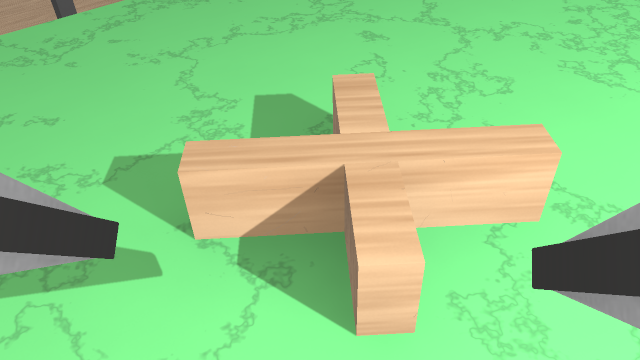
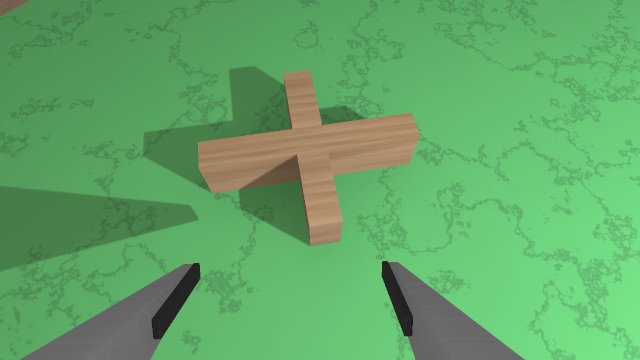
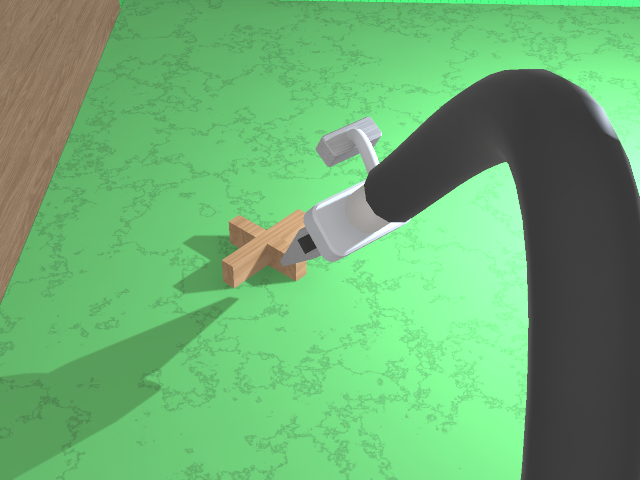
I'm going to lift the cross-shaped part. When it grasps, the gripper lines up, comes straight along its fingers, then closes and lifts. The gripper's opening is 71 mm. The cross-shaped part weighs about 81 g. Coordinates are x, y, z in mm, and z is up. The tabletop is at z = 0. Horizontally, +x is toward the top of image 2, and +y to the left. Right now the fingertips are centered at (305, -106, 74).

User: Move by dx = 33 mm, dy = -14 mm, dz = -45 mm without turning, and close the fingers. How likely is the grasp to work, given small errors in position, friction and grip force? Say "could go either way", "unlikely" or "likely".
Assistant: unlikely

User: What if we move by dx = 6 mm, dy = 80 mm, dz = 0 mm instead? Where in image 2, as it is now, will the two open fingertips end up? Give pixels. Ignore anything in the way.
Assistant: (0, 255) and (179, 253)

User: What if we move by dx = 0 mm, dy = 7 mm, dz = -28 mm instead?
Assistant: (201, 286) and (357, 285)
